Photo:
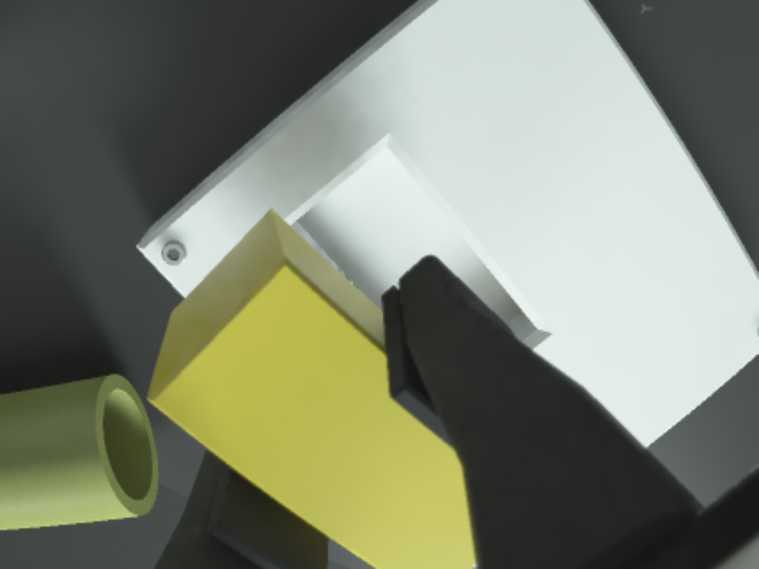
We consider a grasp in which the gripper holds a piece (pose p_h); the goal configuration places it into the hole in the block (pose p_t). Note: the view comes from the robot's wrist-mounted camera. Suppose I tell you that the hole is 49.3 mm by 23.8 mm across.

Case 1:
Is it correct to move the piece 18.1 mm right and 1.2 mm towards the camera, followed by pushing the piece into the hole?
No. Swing the piece's rear end 7.4° left and 5.4° away from the camera, pivoting on its leading end. Turn it 4.9° clockwise, as seen from its rear end. Then make that move, and slide it straight in.

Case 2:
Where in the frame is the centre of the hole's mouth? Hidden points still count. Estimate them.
(420, 285)

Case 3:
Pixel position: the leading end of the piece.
(330, 357)

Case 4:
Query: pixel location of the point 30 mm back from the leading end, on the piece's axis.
(360, 441)

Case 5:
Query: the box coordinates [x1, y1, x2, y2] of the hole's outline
[287, 148, 540, 403]

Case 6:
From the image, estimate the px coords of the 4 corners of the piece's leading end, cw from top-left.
(271, 213), (469, 394), (382, 478), (177, 310)

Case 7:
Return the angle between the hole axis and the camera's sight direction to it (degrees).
23.7°

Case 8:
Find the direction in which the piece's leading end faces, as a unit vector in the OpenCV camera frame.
[-0.16, -0.11, 0.98]

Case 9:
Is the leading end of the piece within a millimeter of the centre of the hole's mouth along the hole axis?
No

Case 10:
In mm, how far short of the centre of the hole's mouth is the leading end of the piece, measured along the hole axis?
19.1 mm

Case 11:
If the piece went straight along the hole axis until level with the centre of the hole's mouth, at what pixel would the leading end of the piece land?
(328, 310)
